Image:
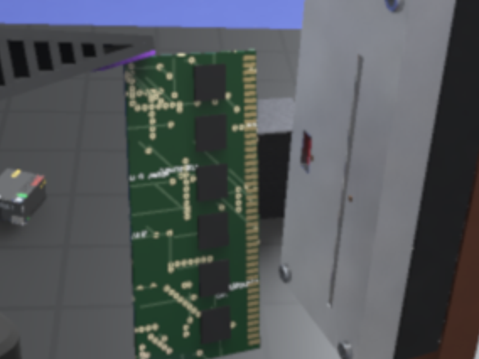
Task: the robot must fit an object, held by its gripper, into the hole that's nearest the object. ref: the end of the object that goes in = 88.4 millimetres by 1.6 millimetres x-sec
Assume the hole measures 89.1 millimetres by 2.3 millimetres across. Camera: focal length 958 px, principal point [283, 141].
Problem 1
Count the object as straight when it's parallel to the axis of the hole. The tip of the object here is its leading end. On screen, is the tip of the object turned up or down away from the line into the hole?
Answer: down
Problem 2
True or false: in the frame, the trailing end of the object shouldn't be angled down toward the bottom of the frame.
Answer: False
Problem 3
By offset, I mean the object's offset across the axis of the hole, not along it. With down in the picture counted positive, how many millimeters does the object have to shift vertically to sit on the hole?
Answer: 2.0 mm
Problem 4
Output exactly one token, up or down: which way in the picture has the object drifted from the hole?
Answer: up
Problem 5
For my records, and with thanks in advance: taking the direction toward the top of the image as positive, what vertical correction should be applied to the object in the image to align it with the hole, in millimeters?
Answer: -2.0 mm
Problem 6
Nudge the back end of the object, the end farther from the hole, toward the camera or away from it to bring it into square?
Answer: Away from it
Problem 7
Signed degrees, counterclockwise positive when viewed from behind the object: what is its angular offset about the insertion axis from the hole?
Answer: +19
